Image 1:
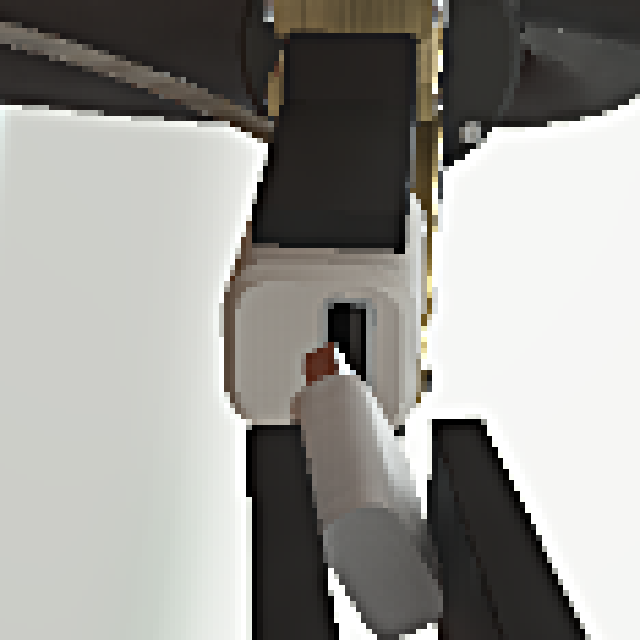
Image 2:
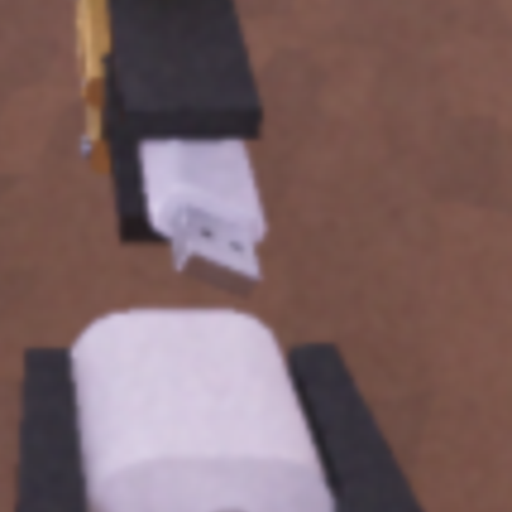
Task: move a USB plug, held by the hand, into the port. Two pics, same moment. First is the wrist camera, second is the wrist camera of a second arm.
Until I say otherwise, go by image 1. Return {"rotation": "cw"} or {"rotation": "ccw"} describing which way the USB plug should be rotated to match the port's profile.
{"rotation": "cw"}

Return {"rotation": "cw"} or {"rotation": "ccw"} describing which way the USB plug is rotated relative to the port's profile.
{"rotation": "ccw"}

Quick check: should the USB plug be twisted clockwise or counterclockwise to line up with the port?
clockwise

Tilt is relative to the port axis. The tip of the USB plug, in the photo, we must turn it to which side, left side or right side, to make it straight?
right

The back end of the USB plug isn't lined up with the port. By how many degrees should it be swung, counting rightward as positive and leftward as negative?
-11°

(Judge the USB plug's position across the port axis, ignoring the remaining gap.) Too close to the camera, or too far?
Too close.

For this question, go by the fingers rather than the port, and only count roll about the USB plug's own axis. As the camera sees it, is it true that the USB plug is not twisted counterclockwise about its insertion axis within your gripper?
No

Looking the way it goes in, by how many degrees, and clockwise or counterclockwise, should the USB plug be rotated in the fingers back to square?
It should be rotated 28° clockwise back to square.

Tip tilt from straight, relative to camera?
2° away from the camera.

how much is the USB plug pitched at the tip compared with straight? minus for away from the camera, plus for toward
-2°
